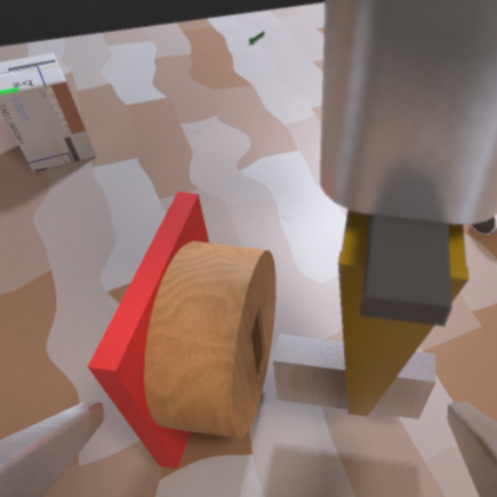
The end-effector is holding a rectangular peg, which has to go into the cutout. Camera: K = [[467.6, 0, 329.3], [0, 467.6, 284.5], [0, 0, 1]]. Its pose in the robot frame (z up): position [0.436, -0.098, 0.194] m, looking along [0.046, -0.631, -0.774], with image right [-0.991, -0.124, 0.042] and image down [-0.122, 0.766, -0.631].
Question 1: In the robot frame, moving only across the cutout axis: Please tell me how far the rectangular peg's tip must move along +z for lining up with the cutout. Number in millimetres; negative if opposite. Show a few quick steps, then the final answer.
Move toward the bottom of the picture ≈ -8.2 mm, along [0.00, 0.87, -0.49]
Move to the far side ≈ -3.0 mm, along [0.00, -0.49, -0.87]
z: -8.2 × -0.49 + -3.0 × -0.87 = 6.6 mm
So: 6.6
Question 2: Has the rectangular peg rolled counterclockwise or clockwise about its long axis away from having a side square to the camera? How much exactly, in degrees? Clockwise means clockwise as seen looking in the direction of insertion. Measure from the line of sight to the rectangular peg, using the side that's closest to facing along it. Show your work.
Across its tip, its midline runs from [275, 381] to [280, 355]
Square to the camera, that would run from [275, 383] to [280, 353]
So it's rolled about 28° clockwise
So: 28 degrees clockwise
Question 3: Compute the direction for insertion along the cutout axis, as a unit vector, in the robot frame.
[1.00, 0.00, 0.00]
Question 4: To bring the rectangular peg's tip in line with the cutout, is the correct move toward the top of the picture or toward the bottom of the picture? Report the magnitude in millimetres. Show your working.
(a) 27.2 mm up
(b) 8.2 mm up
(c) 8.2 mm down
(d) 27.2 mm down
Tip at [278, 368], cutout at [259, 344]
Gap along the axis ≈ 8.2 mm
Pushed straight in, it lands at [257, 365]
Its miss has a component of 21.6 px toward the bottom of the picture
Scale that way ≈ 2.63 px/mm
Offset = 21.6 / 2.63 = 8.2 mm
So: b
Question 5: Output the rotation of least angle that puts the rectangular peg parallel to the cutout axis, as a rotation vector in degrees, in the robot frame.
[0, 0, 0]
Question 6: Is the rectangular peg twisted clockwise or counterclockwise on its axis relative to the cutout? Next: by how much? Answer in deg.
0 degrees
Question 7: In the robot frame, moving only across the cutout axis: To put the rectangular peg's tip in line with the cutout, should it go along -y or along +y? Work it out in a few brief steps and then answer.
Move toward the bottom of the picture ≈ -8.2 mm, along [0.00, 0.87, -0.49]
Move to the far side ≈ -3.0 mm, along [0.00, -0.49, -0.87]
y: -8.2 × 0.87 + -3.0 × -0.49 = -5.7 mm
So: -y
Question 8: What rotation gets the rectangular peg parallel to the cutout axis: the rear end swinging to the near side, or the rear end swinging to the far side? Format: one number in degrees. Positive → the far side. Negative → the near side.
0
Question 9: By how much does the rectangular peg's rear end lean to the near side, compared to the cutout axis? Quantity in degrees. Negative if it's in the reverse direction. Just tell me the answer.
0
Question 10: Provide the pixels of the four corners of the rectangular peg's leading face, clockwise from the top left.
[279, 333], [282, 375], [277, 400], [272, 360]
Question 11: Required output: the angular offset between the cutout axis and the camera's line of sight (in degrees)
80
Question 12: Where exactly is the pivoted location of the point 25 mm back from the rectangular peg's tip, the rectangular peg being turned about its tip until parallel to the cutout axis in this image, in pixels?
[342, 377]
